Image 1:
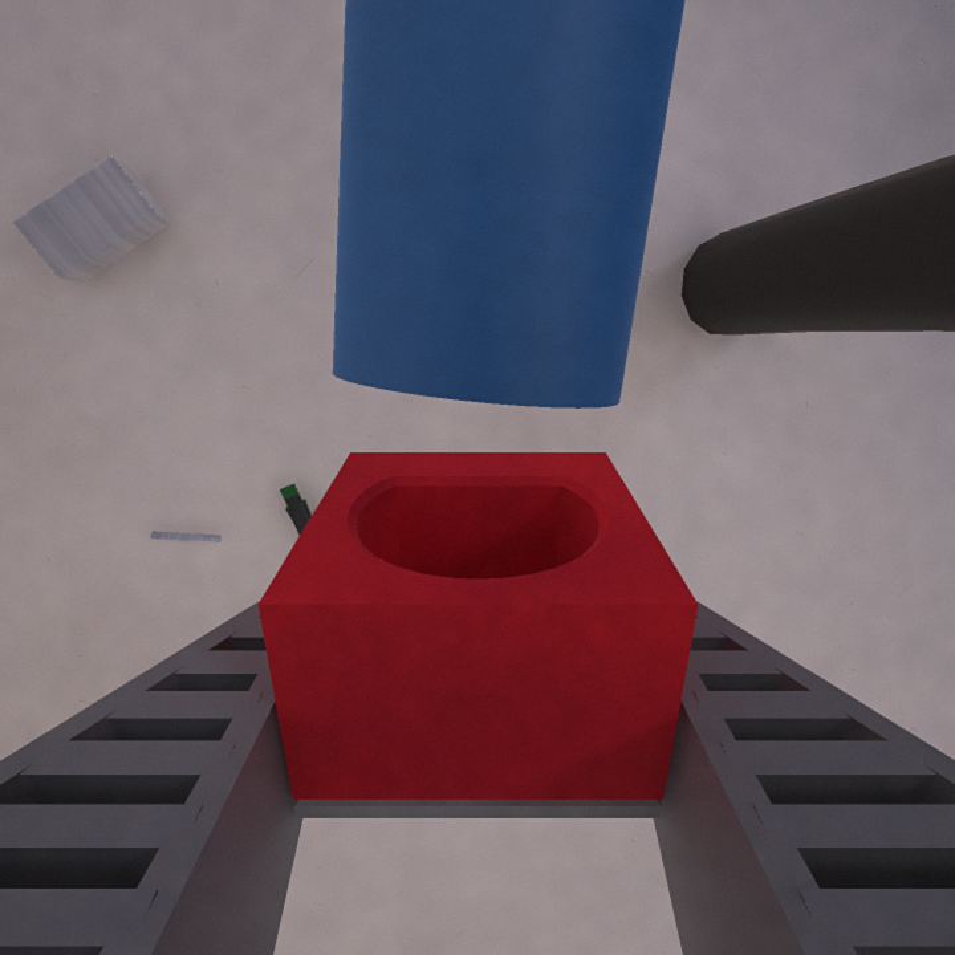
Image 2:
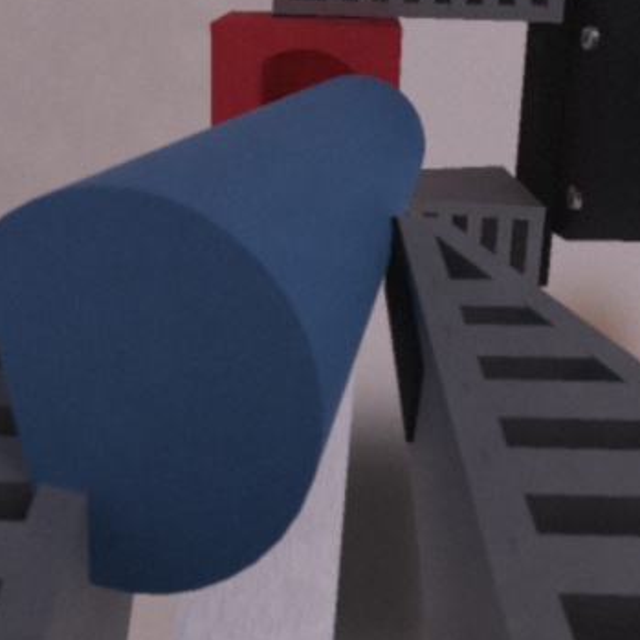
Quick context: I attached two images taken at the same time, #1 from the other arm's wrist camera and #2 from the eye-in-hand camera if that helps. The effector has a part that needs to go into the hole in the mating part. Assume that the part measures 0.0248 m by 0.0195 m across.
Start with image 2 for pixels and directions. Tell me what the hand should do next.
Swing the part's tail end 8° to the right and 6° toward the bottom of the picture, pivoting on its leading end. Twist it 16° clockwise, as seen from its tail end. Move the part 10.7 mm to the left. Then guide it straight in.
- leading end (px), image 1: (477, 384)
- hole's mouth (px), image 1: (478, 508)
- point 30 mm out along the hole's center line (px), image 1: (478, 231)
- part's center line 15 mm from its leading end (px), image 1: (495, 201)
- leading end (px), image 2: (355, 143)
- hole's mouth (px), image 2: (303, 118)
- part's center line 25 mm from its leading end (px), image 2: (331, 168)
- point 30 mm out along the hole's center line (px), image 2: (290, 159)
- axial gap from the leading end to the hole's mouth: 17.3 mm
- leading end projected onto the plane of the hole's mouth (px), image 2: (356, 121)
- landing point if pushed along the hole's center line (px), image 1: (477, 554)
